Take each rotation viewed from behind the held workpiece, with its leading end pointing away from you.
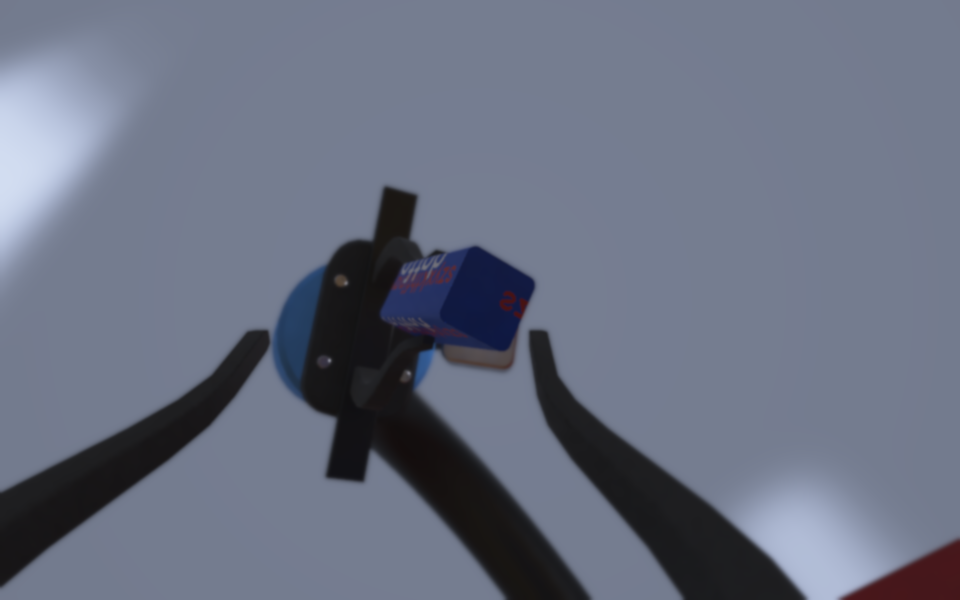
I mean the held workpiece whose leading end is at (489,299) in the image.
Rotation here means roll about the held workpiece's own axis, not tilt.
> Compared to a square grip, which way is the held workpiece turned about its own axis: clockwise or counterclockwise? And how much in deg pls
Counterclockwise, 14°

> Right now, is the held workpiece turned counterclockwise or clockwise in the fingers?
Counterclockwise
